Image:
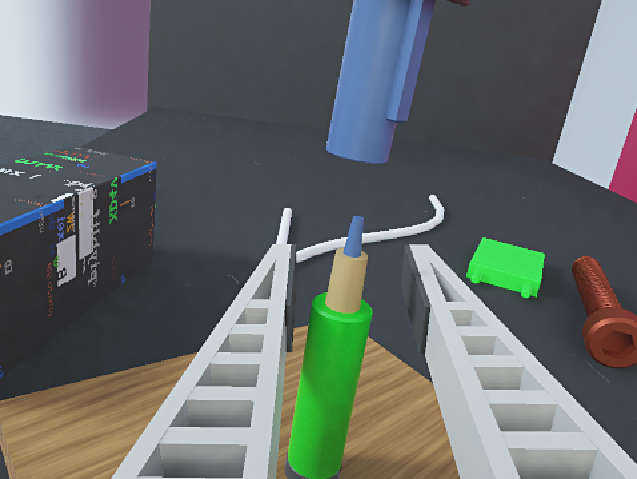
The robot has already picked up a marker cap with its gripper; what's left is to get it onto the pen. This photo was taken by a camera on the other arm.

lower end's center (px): (356, 156)
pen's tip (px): (358, 217)
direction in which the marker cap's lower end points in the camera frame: [-0.17, 0.93, 0.34]
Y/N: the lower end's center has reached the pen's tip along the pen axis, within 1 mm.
no
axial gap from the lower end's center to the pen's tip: 13.7 mm
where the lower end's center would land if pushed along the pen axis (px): (345, 220)
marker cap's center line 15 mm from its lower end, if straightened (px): (370, 79)
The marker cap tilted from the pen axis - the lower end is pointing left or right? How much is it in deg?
left, 2°
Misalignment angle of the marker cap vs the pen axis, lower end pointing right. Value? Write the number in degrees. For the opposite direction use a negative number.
-2
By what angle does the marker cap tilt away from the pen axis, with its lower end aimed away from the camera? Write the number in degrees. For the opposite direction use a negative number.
-1
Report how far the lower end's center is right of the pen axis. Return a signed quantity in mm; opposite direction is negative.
-2.7
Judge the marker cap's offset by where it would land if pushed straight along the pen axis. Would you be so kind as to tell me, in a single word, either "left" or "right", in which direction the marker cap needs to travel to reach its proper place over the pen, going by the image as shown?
right
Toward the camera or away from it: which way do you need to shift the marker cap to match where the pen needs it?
Away
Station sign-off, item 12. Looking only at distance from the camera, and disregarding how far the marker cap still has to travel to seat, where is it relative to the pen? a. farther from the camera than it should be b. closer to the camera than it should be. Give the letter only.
b
